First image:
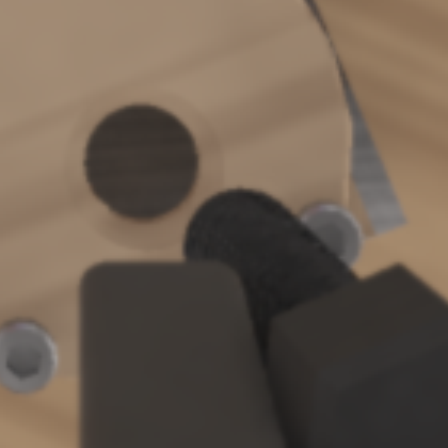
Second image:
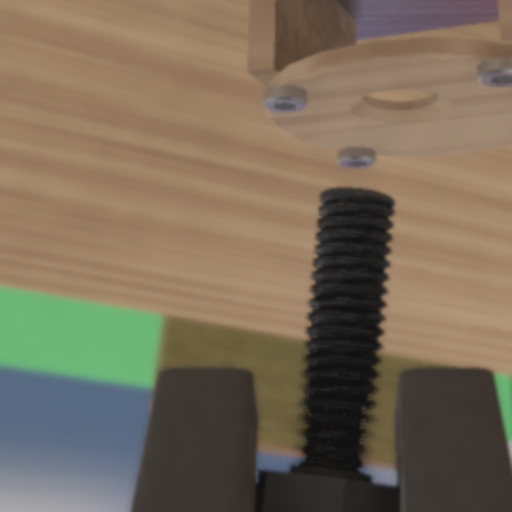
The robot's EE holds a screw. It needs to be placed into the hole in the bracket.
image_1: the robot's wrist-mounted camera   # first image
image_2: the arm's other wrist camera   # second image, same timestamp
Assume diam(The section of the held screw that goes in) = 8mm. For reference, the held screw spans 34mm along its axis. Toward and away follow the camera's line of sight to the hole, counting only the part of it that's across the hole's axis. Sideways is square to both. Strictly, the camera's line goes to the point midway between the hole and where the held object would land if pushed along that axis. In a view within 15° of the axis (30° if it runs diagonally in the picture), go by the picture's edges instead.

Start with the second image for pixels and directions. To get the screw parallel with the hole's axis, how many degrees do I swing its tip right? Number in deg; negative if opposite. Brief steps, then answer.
Tip at (357, 196)
20 mm back along its center line: (337, 410)
If it were straight, that would be at (360, 411)
The difference has a component of 23.6 px left
At about 10.77 px/mm, that's 23.6 / 10.77 = 2.2 mm
Its back end leans asin(2.2 / 20) = 6° that way, so its tip points right
So: -6
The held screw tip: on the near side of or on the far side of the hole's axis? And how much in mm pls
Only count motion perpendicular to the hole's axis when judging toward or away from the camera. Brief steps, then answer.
The second image: tip at (357, 196), hole at (401, 107)
The first image: tip at (240, 248), hole at (143, 167)
Let g be the gap along the axis, d the offset away from the second image's camera, and s the offset to the right in the second image
s ≈ -4.8 mm
In the second image it looks 8.8 mm out along the axis: 0.95 g + 0.32 d + 0.01 s = 8.8
In the first image it looks 6.6 mm out along the axis: 0.28 g - 0.91 d - 0.31 s = 6.6
Solving: g = 10.2 mm, d = -2.5 mm
So: near side, 2.5 mm
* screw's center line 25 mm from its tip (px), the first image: (380, 404)
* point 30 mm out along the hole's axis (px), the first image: (210, 323)
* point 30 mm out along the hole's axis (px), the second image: (411, 410)
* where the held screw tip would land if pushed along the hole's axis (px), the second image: (356, 100)
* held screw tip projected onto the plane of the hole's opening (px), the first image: (215, 201)
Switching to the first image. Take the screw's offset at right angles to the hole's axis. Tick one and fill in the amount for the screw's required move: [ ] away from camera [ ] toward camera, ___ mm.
Toward camera, 4.1 mm
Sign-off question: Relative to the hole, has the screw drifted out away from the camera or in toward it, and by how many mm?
Out away from the camera, 4.1 mm
